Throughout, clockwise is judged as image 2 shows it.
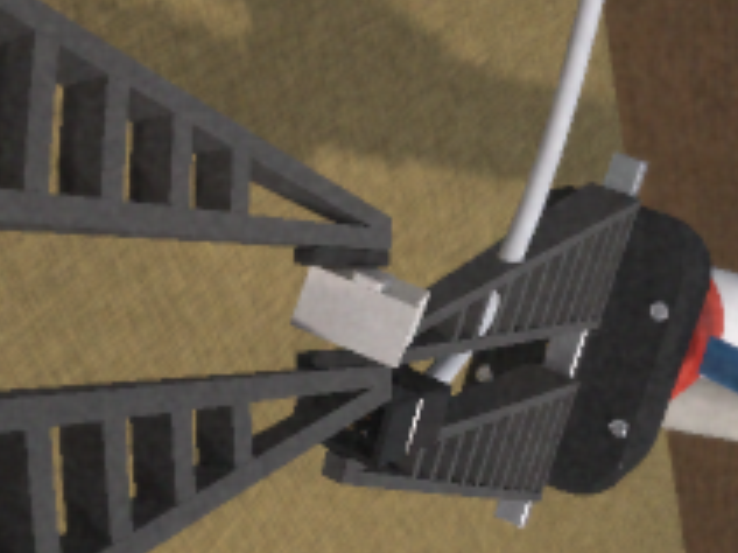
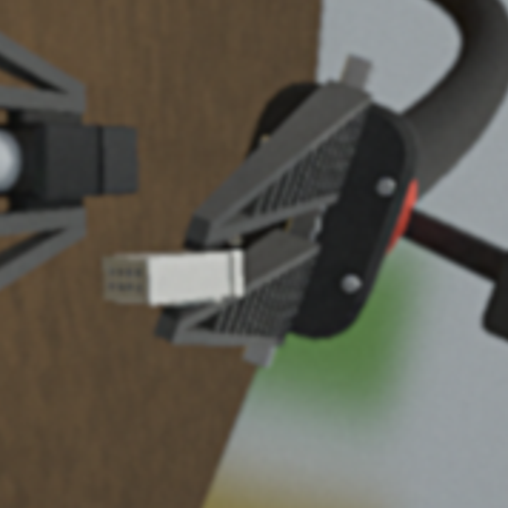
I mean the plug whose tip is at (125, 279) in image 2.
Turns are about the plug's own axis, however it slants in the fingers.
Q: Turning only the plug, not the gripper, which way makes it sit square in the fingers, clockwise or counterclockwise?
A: Clockwise
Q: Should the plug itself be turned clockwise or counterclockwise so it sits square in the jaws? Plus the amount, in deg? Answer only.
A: Clockwise, 22°
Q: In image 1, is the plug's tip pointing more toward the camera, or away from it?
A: Away
